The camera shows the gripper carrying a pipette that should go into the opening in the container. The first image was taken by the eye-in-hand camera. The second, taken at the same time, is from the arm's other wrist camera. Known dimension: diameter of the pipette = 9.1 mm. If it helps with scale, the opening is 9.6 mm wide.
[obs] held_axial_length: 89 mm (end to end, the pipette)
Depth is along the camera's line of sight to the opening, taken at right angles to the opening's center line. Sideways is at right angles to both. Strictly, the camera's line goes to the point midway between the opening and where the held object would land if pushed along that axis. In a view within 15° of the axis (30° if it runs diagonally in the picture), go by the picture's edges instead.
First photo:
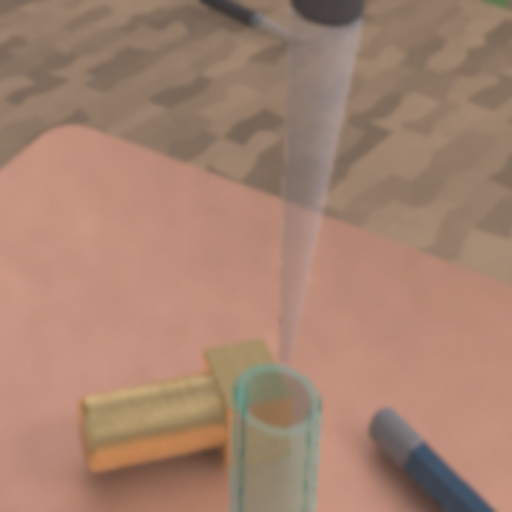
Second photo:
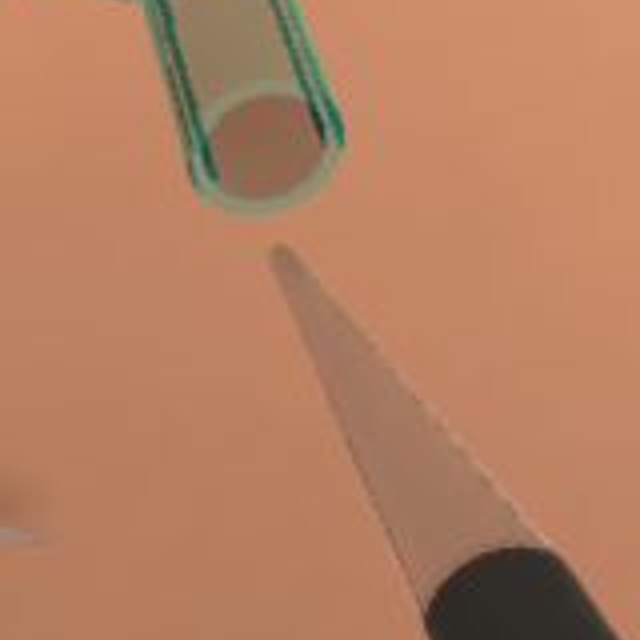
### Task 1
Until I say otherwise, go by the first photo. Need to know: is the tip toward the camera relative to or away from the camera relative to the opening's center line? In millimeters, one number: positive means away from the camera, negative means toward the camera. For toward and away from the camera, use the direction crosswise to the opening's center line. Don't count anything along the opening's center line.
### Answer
-3.4
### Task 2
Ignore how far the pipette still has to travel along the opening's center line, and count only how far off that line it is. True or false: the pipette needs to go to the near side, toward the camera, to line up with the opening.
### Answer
False
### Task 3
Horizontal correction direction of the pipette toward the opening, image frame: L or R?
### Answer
L
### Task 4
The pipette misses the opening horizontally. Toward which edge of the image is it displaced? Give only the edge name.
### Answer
right
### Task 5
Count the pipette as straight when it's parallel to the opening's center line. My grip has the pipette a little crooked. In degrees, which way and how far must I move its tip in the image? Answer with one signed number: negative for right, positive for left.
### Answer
-3°
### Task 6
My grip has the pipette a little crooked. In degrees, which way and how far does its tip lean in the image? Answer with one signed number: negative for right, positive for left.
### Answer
3°
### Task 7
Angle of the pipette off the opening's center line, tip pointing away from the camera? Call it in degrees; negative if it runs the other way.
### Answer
-7
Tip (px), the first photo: (284, 358)
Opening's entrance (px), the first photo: (277, 398)
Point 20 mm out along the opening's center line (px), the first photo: (282, 281)
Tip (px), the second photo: (278, 254)
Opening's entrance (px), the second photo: (264, 148)
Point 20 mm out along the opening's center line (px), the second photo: (308, 282)
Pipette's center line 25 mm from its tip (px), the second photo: (376, 410)
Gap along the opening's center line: 10.5 mm
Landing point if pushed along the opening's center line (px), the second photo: (257, 186)
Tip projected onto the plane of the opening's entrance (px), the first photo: (281, 419)
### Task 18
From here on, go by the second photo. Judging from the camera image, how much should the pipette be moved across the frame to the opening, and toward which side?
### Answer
1.4 mm toward the right
